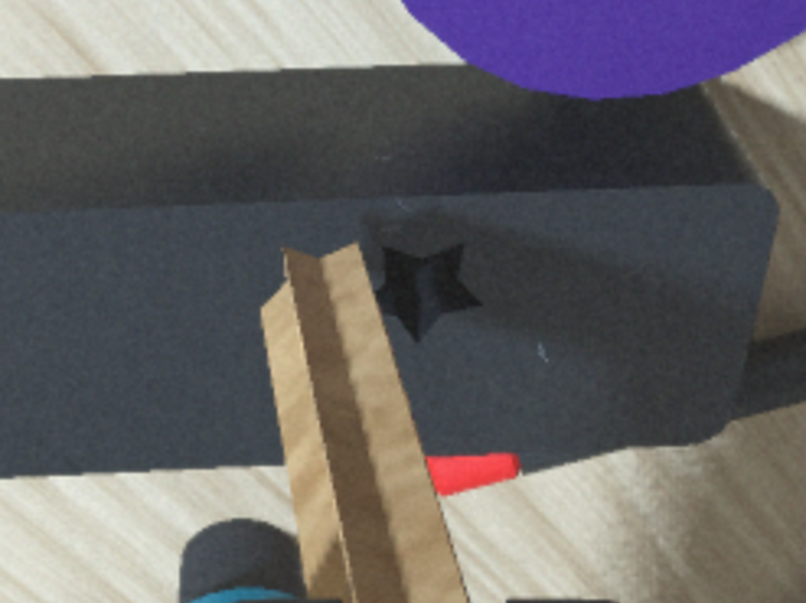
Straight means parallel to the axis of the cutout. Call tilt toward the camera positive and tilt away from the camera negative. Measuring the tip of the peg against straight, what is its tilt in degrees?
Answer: -6°
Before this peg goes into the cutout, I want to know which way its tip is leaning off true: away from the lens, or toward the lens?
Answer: Away from the lens
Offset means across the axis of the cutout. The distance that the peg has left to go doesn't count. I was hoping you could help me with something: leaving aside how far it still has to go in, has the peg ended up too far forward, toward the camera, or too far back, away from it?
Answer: forward
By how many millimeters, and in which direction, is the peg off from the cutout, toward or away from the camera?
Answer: 14.2 mm toward the camera
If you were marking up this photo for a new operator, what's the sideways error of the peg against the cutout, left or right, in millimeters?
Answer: Left, 10.8 mm
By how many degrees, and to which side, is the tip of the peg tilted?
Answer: 3° to the left
